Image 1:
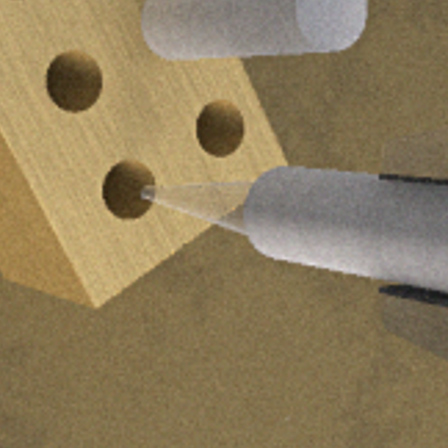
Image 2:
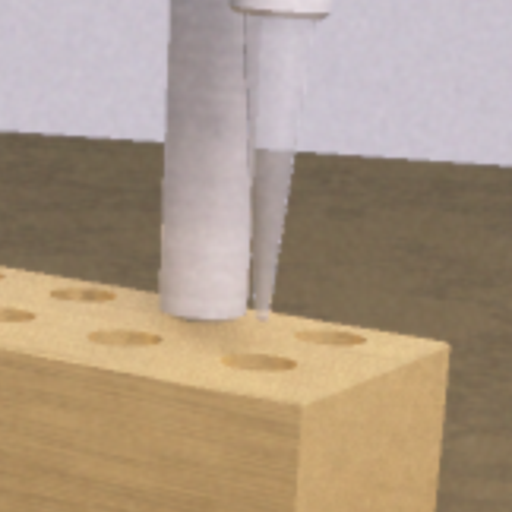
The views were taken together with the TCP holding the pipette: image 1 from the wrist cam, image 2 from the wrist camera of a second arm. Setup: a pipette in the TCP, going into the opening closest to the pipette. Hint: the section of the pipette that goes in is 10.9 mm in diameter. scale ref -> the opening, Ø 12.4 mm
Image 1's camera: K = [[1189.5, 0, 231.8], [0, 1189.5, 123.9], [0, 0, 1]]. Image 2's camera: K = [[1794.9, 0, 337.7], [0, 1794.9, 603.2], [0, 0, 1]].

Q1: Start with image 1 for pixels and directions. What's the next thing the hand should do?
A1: It's lined up and straight, so push it straight in.
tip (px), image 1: (146, 192)
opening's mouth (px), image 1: (129, 189)
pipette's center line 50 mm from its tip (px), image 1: (295, 214)
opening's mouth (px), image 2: (258, 362)
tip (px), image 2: (261, 318)
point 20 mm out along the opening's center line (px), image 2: (265, 234)
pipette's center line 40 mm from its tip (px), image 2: (277, 51)
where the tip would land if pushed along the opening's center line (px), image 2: (258, 362)
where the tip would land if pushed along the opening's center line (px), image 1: (129, 190)
